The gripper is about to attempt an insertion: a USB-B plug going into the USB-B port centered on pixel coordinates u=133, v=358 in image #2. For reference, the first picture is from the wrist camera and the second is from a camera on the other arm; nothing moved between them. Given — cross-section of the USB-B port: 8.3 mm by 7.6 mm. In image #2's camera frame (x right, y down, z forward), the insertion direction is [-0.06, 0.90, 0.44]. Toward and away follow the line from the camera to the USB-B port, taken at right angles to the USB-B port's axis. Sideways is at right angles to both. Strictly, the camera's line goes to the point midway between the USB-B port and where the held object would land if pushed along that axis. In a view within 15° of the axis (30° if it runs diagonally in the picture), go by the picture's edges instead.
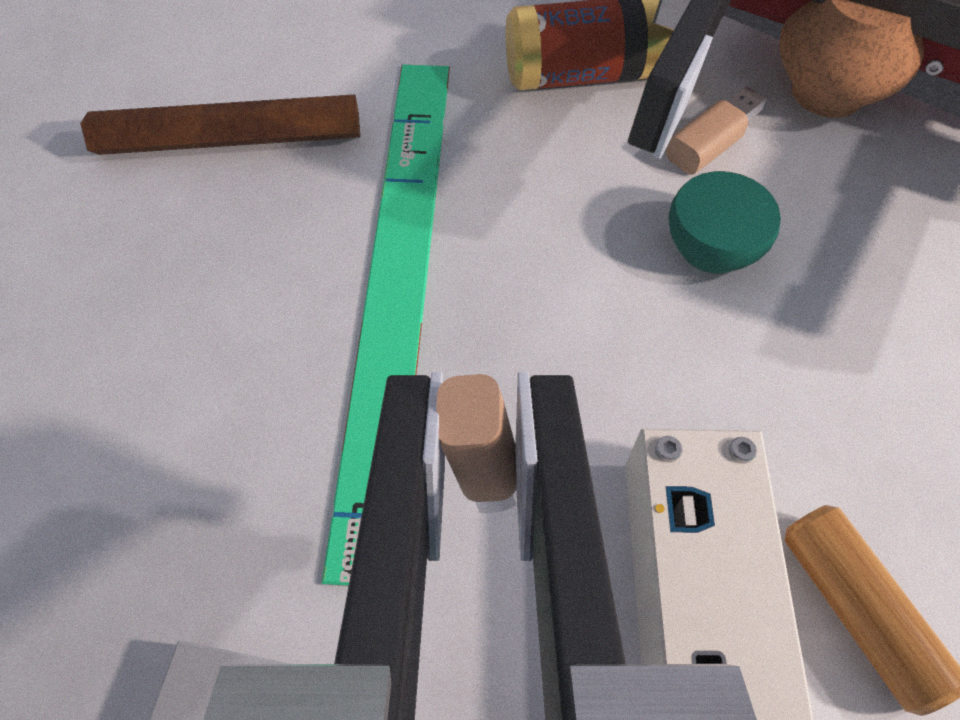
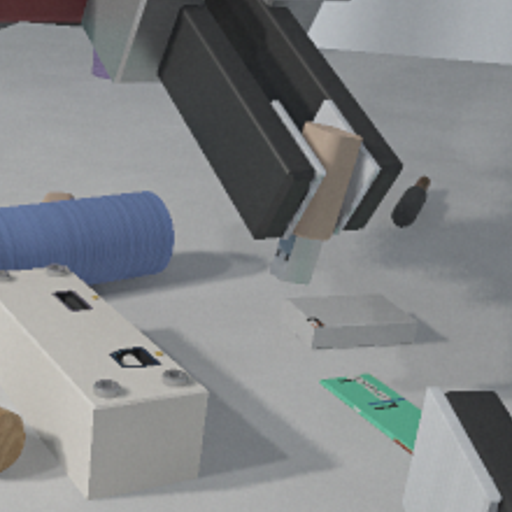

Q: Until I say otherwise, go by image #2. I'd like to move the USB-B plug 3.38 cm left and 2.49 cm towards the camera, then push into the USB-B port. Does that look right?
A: No. Tilt the USB-B plug's tail end 8° left and 4° towards the camera, pivoting on its tip. Then make that move, and slide it straight in.
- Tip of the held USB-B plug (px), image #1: (498, 493)
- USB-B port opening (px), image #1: (690, 509)
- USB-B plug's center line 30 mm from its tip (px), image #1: (474, 426)
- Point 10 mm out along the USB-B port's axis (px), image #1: (701, 493)
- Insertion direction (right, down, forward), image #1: [0.00, 0.50, 0.87]
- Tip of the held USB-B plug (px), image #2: (287, 278)
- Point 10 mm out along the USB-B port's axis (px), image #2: (136, 318)
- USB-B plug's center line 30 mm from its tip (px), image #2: (325, 157)
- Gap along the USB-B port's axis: 1.45 cm
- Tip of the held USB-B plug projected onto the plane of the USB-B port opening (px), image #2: (279, 332)
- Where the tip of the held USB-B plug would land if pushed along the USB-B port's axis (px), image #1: (496, 516)
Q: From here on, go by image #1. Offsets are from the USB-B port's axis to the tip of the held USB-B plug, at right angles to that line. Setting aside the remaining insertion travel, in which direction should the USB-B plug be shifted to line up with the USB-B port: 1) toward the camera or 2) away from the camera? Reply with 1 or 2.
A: 2
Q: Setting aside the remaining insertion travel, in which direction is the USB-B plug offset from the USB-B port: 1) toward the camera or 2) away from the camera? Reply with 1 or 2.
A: 1
